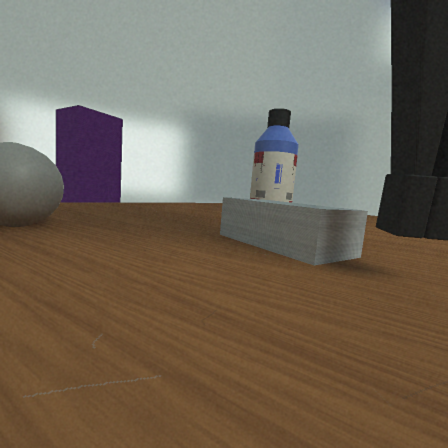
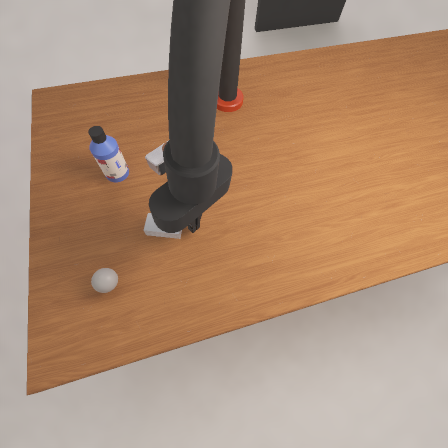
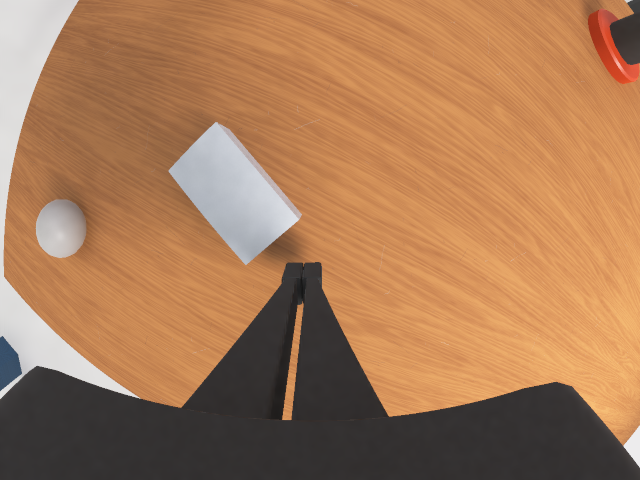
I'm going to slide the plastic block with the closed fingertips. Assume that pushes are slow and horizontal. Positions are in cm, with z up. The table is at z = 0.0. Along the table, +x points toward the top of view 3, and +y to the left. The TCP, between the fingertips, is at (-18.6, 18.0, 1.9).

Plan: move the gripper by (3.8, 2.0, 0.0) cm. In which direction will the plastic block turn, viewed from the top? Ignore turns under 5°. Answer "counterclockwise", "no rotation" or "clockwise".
counterclockwise

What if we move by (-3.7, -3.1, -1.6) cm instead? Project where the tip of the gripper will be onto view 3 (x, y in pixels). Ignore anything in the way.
(351, 317)

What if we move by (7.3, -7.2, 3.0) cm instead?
(448, 149)

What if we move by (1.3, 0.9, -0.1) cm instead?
(288, 253)

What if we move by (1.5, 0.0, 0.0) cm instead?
(303, 251)
